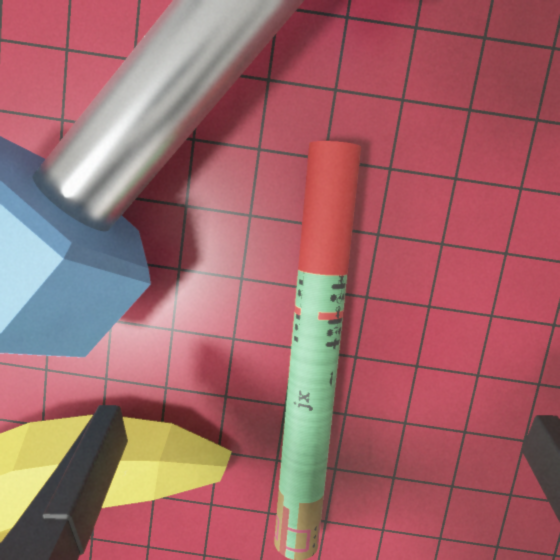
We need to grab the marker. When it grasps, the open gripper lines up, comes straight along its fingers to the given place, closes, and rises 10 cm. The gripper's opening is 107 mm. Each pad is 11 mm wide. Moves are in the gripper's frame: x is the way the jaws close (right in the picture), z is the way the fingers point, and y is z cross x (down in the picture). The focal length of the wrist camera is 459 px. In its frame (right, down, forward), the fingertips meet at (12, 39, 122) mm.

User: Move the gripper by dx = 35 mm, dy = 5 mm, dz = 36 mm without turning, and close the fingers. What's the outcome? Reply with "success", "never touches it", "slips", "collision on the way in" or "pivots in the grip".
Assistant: success
